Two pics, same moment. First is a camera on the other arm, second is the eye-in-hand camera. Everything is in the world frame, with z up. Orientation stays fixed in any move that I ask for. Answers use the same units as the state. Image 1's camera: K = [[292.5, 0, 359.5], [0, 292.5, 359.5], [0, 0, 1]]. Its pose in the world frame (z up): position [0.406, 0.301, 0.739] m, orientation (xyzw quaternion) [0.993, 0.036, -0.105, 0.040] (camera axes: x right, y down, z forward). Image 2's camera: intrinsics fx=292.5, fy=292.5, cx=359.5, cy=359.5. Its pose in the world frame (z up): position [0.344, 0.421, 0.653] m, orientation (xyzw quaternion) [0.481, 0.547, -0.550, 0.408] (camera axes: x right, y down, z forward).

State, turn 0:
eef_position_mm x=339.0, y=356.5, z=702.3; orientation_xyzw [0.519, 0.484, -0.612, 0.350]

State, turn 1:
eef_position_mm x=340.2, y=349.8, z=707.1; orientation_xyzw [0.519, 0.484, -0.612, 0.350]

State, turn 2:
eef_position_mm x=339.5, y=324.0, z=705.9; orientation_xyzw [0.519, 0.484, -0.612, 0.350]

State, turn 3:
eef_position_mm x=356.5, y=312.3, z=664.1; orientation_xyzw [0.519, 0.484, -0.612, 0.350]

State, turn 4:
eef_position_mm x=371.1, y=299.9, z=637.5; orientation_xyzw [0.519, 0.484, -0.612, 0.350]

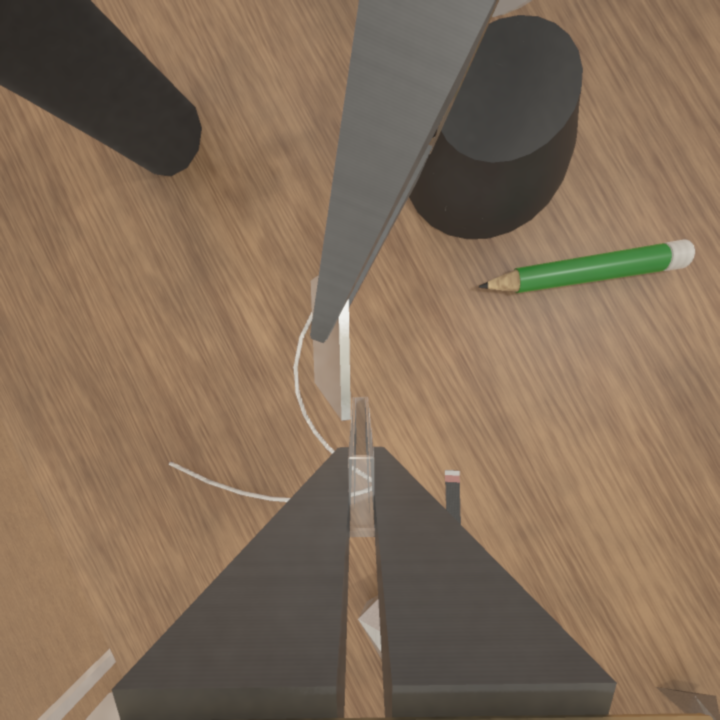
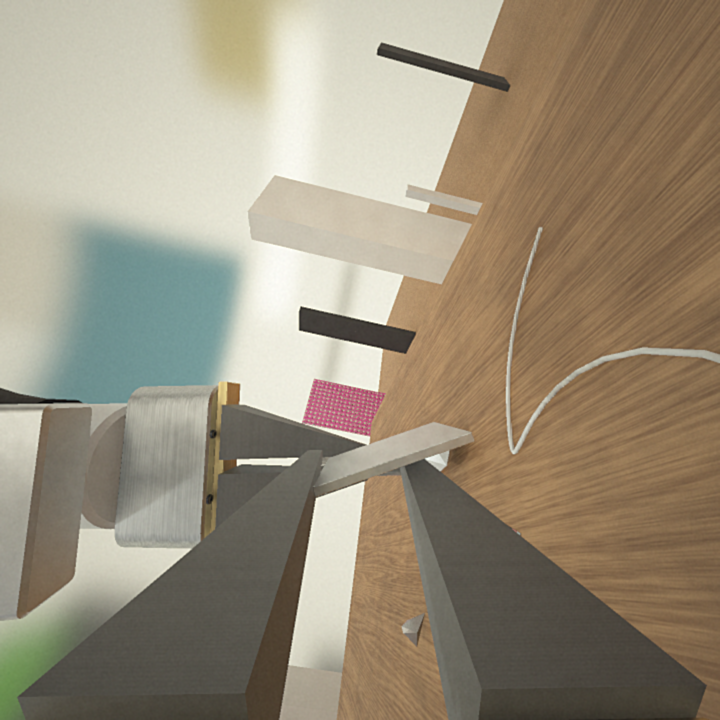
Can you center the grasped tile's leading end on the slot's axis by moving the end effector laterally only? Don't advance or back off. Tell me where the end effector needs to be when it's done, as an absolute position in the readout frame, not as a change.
x=386.6, y=300.0, z=646.8
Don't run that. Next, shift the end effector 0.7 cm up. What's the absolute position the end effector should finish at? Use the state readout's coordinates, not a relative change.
x=371.1, y=299.9, z=644.5
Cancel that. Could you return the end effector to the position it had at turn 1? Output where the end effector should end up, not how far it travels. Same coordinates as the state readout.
x=340.2, y=349.8, z=707.1
